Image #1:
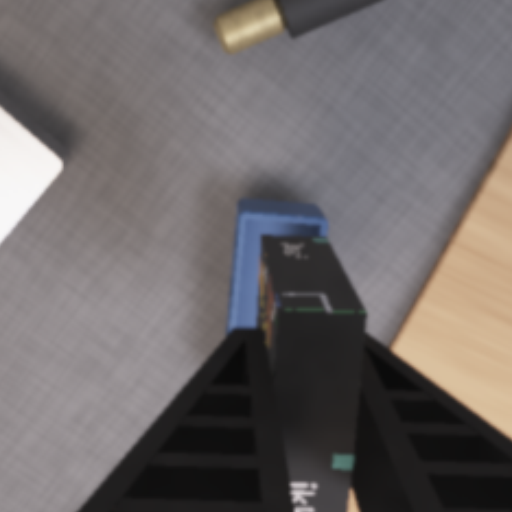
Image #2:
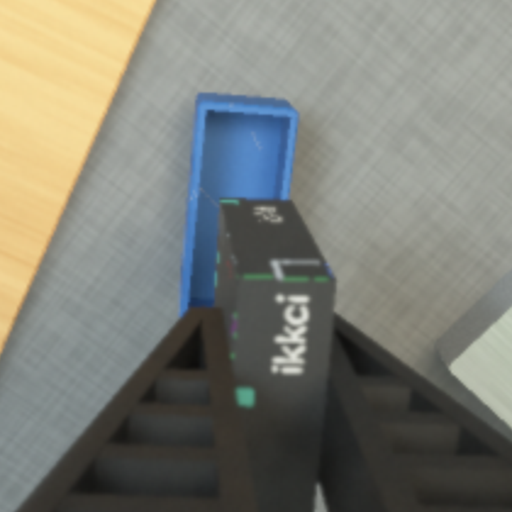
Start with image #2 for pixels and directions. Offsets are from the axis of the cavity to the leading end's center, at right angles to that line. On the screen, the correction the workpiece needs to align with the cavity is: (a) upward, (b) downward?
(a) upward

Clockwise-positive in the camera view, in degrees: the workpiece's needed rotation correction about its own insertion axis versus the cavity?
3°

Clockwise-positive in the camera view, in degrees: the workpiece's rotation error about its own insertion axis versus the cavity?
-3°

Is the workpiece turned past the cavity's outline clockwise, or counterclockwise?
counterclockwise
